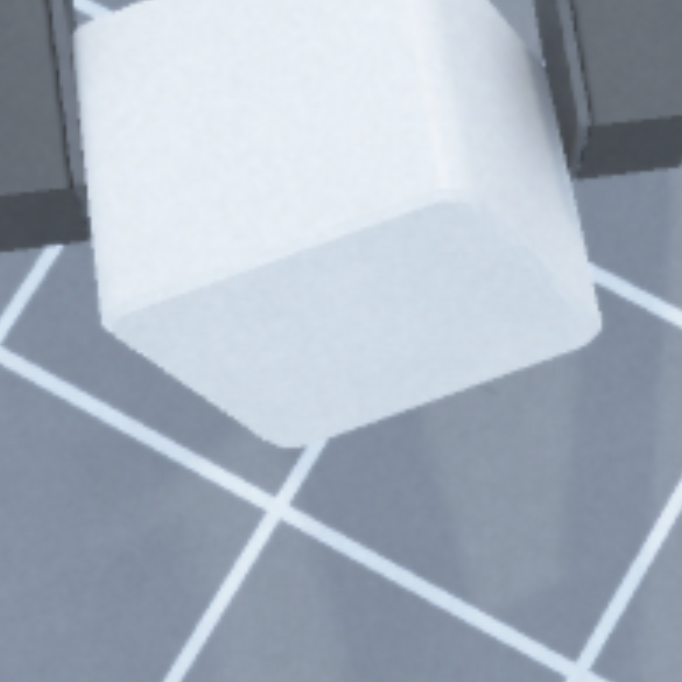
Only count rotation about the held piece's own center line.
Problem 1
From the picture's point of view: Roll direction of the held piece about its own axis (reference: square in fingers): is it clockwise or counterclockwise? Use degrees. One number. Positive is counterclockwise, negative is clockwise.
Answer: +24
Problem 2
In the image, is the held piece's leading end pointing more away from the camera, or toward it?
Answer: Toward
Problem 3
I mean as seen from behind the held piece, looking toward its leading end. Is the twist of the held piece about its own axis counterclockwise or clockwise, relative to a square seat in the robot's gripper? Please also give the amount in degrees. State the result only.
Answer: 24 degrees clockwise
